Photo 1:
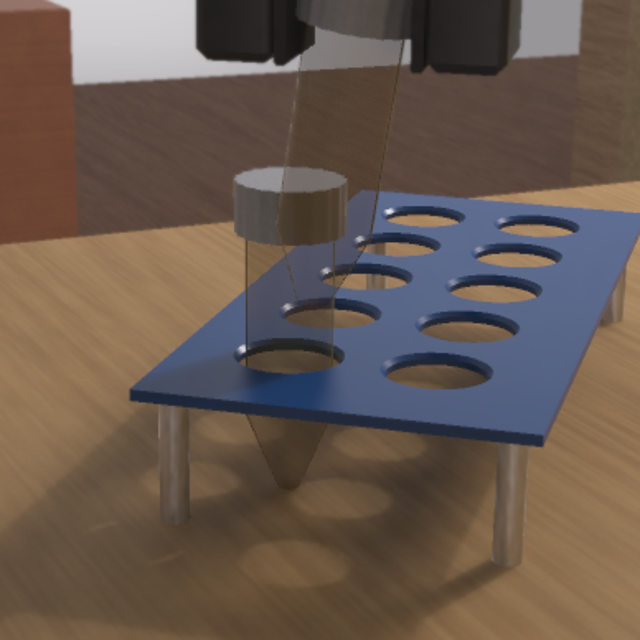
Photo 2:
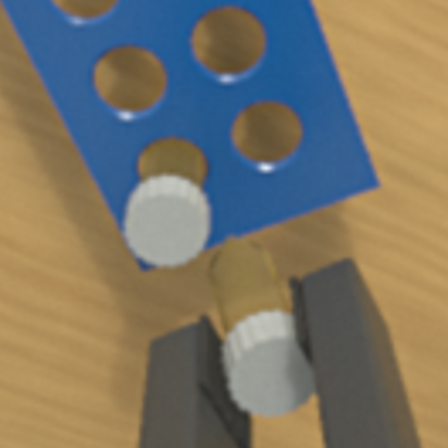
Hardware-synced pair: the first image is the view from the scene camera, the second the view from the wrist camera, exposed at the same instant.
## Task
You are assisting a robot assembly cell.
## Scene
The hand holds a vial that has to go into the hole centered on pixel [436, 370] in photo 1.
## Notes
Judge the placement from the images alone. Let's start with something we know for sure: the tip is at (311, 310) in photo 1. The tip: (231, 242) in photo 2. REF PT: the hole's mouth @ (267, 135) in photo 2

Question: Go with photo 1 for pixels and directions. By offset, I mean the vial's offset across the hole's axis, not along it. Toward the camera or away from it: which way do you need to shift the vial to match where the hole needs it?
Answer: Away

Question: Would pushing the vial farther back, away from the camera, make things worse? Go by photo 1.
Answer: No

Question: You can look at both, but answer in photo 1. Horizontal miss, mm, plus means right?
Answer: -20.9 mm

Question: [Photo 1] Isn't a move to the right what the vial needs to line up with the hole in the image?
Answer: Yes

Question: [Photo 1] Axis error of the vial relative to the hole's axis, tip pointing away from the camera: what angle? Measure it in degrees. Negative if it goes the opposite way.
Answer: 3

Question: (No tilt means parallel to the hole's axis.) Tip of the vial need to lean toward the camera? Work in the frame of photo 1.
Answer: Yes

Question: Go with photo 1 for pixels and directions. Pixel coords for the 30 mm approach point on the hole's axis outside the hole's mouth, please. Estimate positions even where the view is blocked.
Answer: (443, 197)

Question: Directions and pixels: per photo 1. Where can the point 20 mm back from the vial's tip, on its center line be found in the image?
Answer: (330, 191)

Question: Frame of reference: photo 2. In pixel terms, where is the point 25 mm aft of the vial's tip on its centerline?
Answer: (249, 295)

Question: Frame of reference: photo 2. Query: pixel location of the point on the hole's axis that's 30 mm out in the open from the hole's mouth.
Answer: (273, 189)

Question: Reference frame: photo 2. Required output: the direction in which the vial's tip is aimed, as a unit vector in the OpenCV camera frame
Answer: [-0.19, -0.39, 0.90]

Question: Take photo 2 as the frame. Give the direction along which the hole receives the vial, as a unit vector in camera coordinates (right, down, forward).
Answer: [-0.04, -0.42, 0.91]

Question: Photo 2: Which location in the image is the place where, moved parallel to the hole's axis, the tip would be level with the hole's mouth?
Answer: (230, 215)

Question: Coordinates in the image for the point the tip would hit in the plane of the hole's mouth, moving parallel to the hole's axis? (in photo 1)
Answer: (310, 393)

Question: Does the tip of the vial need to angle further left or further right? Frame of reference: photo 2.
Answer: Further right

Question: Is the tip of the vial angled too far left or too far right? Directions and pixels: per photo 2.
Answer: Too far left
